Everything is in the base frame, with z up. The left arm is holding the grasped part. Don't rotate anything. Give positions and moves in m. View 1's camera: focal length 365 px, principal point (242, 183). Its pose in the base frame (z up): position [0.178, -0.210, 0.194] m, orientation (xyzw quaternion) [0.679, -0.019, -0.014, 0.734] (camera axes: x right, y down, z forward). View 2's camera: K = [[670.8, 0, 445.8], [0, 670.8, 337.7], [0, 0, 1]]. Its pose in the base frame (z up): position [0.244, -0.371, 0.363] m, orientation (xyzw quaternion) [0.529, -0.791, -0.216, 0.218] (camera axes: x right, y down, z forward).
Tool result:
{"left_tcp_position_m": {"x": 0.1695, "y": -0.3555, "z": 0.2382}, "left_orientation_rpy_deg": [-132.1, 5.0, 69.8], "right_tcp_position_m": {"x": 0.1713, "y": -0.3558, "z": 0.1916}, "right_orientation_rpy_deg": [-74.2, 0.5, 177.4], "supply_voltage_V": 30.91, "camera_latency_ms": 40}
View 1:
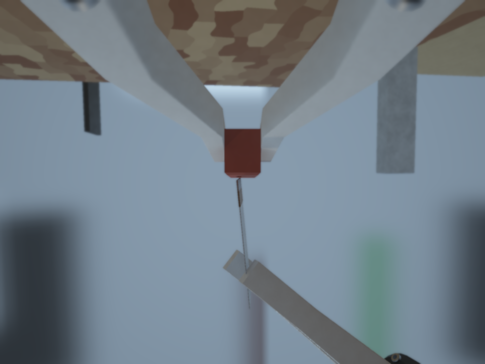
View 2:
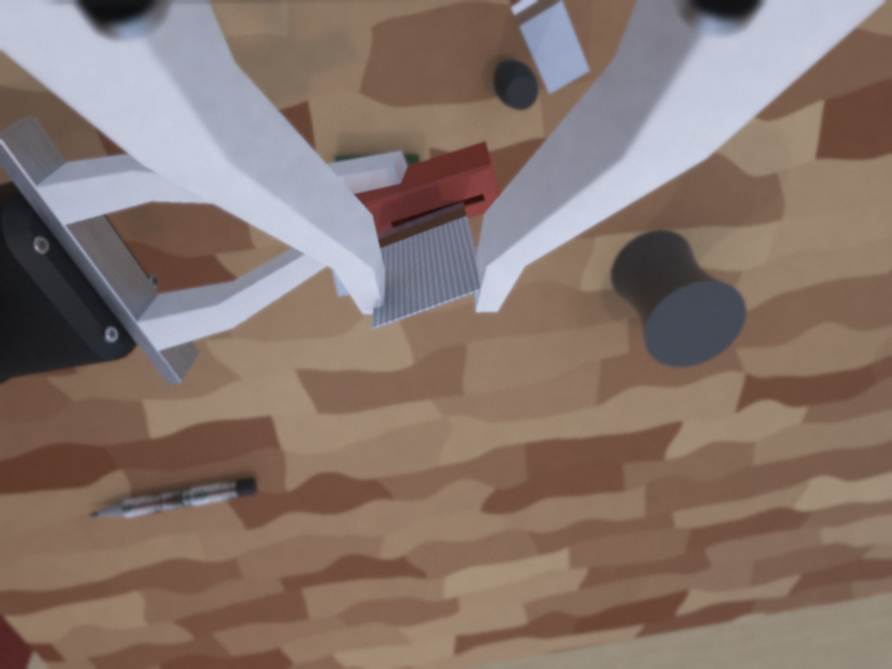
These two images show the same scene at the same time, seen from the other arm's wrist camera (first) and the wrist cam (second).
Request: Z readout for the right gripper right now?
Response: 0.1916
